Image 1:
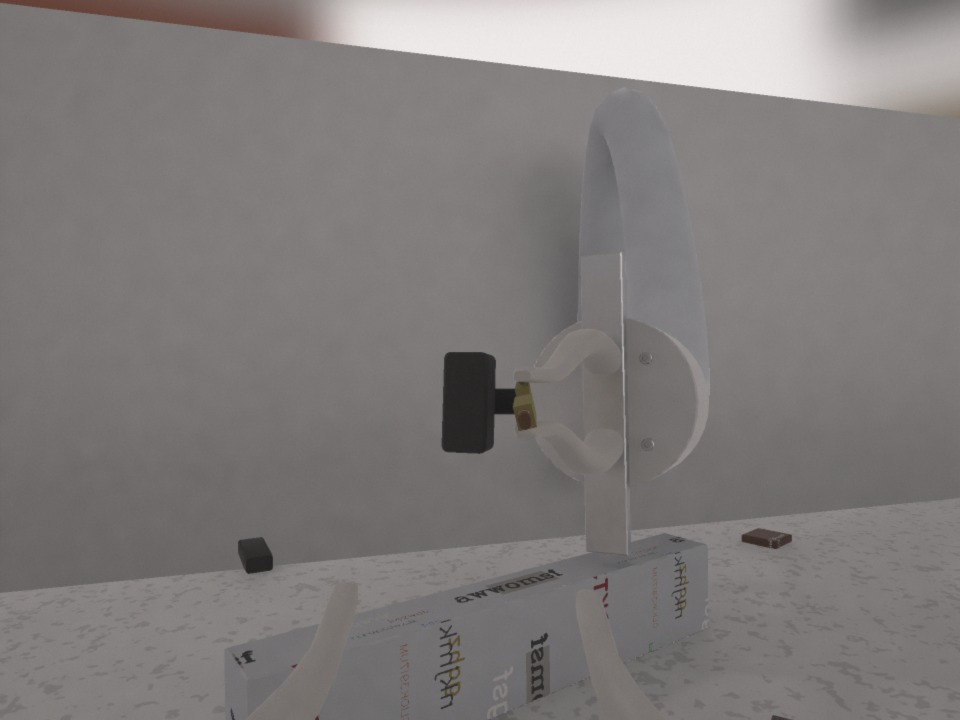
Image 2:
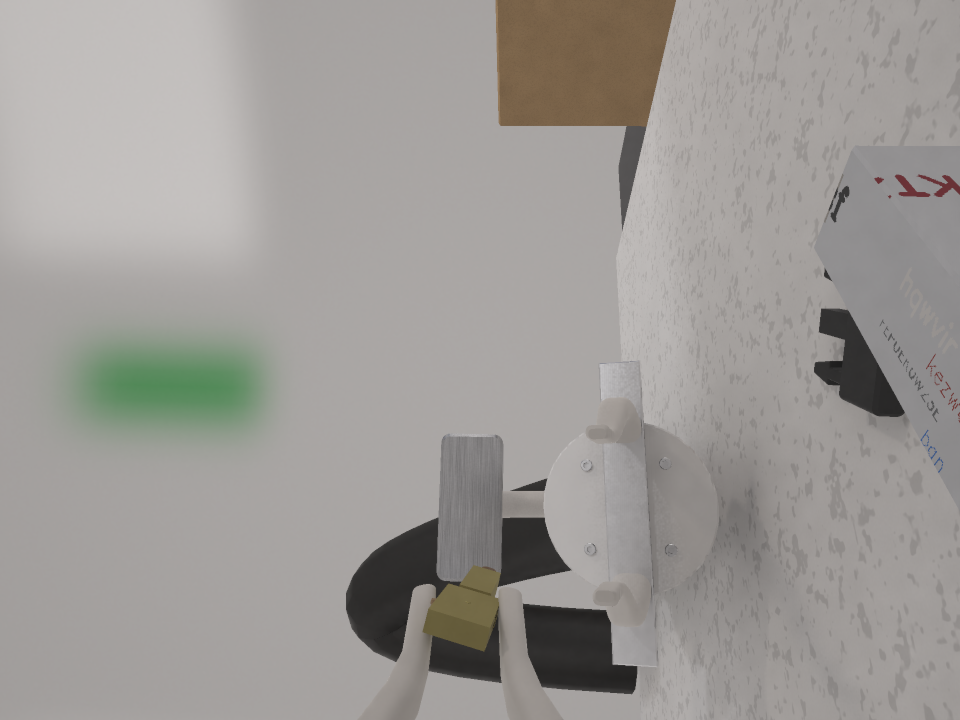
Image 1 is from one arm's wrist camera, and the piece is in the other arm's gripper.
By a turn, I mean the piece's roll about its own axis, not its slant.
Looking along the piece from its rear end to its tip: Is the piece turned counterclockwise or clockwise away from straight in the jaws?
Clockwise
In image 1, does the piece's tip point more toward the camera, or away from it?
Toward
